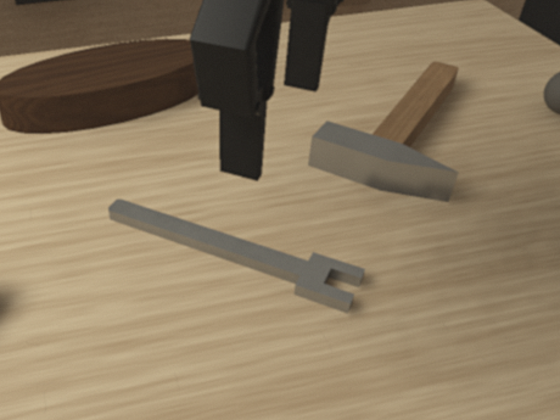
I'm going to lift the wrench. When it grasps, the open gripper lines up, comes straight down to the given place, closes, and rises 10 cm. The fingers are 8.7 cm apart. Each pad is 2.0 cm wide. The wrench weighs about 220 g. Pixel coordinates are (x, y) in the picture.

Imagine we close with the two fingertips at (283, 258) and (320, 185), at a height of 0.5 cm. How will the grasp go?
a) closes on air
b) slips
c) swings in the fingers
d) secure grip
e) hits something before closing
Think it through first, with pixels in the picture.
Way in: a finger hits the wrench at (294, 265).
Answer: e
